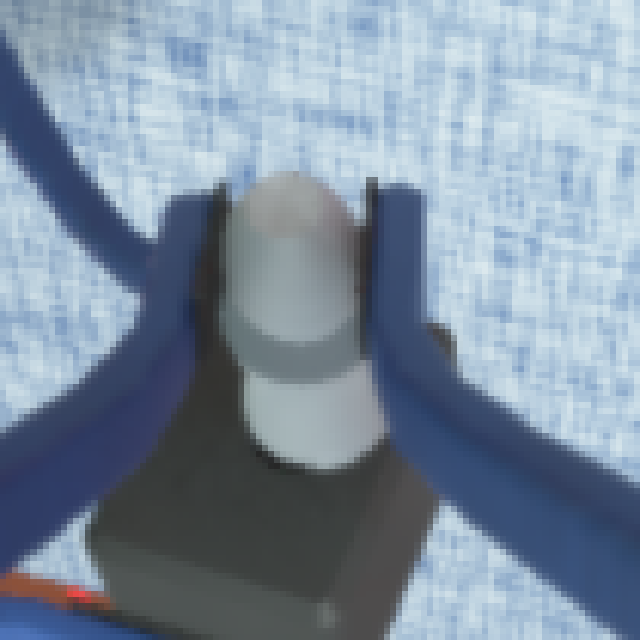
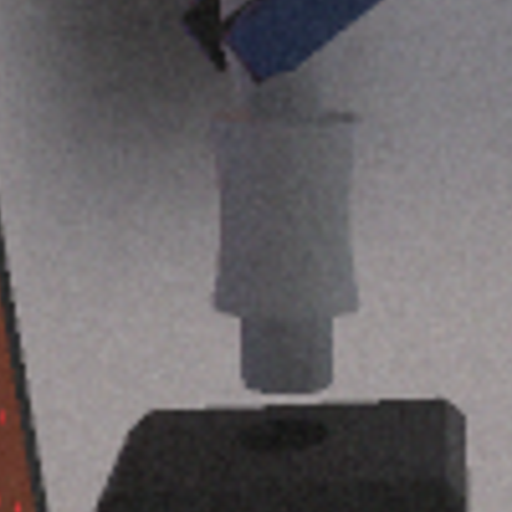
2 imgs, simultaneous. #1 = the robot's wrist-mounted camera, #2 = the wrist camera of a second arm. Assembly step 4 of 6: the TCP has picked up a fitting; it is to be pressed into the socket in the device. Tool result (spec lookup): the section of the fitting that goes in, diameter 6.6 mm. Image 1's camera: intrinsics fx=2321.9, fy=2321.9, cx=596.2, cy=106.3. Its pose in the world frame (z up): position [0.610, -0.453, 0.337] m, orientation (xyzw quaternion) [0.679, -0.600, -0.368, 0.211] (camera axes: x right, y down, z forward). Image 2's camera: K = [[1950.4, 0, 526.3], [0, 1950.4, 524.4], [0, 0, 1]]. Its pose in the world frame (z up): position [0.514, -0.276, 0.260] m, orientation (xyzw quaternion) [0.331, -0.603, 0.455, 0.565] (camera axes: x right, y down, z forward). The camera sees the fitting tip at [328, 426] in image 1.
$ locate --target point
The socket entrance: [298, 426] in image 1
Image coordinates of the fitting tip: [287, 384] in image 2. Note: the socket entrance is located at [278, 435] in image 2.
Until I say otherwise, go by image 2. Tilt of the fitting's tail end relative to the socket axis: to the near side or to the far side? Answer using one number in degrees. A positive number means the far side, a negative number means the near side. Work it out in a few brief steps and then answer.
Tip at [287, 384]
20 mm back along its center line: [284, 105]
If it were straight, that would be at [264, 108]
The difference has a component of 2.7 px to the far side
At about 2.43 px/mm, that's 2.7 / 2.43 = 1.1 mm
Its tail end leans asin(1.1 / 20) = 3° that way, so its tip points to the near side
So: 3
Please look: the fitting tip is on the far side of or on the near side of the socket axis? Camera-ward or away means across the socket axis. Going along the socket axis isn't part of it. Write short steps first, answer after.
Image 2: tip at [287, 384], socket at [278, 435]
Image 1: tip at [328, 426], socket at [298, 426]
Let g be the gap along the axis, d the offset away from image 2's camera, and s the offset to the right in image 2
s ≈ 0.9 mm
In image 2 it looks 3.6 mm out along the axis: 0.95 g + 0.32 d = 3.6
In image 1 it looks 2.0 mm across the axis (right is positive): 0.86 d - 0.5 s = 2.0
Solving: g = 2.8 mm, d = 2.8 mm
So: Far side
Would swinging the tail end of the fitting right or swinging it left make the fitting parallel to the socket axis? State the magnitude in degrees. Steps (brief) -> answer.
Tip at [287, 384]
20 mm back along its center line: [284, 105]
If it were straight, that would be at [264, 108]
The difference has a component of 19.6 px right
At about 14.51 px/mm, that's 19.6 / 14.51 = 1.4 mm
Its tail end leans asin(1.4 / 20) = 4° that way, so its tip points left
So: Left, 4°
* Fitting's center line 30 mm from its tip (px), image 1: [288, 230]
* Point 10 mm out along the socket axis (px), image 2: [267, 300]
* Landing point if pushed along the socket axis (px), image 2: [290, 421]
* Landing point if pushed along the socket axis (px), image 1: [332, 445]
